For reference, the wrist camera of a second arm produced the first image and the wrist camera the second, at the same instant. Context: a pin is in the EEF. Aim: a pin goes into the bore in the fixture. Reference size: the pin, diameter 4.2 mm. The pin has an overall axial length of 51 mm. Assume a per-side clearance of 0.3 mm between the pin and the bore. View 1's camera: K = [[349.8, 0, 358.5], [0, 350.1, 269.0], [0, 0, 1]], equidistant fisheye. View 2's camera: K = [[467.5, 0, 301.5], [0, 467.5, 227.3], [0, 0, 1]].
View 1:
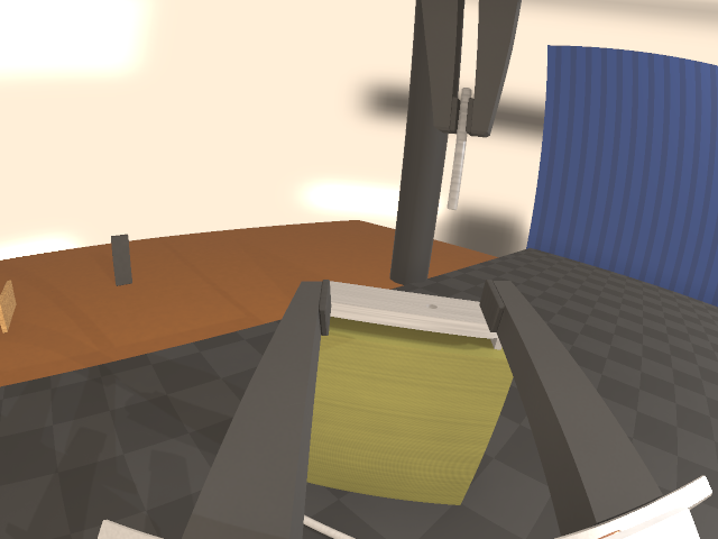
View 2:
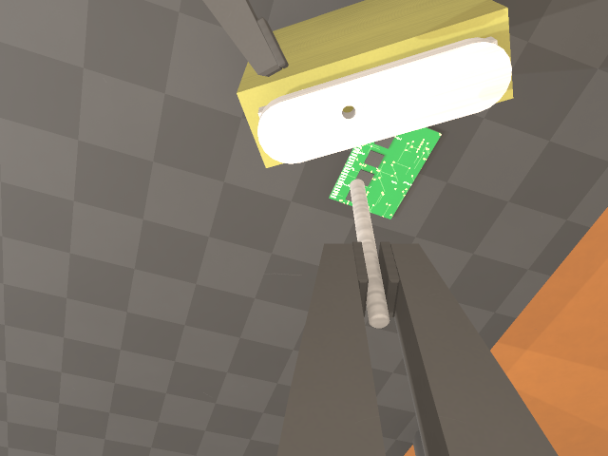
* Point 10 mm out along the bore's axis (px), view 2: (351, 123)
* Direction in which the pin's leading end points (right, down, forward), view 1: [-0.13, 0.97, 0.22]
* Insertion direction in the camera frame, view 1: [-0.09, 0.95, 0.29]

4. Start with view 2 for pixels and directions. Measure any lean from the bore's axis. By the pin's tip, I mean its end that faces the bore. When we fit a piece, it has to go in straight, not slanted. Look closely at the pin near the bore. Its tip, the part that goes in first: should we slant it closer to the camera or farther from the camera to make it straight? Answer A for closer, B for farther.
B
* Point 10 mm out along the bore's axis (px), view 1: (435, 283)
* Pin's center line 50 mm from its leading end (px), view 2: (379, 319)
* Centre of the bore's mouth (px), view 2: (348, 112)

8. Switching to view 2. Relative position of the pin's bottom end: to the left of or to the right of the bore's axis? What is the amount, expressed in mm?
Left, 2 mm

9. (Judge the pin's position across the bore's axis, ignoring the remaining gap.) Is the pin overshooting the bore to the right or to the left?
left
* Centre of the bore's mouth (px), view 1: (431, 306)
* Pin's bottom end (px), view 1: (451, 209)

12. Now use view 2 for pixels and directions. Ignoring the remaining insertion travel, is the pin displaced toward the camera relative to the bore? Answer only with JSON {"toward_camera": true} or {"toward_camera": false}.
{"toward_camera": false}

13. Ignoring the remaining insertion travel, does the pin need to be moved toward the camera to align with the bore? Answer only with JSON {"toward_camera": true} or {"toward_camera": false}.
{"toward_camera": true}
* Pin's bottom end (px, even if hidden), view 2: (356, 184)
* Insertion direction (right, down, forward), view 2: [0.00, -0.56, 0.83]

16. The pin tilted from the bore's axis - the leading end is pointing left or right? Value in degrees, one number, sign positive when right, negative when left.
+1

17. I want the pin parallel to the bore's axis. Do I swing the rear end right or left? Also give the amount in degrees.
Right, 1°
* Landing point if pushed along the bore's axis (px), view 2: (346, 131)
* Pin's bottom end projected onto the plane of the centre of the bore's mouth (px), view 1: (437, 301)
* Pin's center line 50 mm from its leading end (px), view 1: (466, 90)
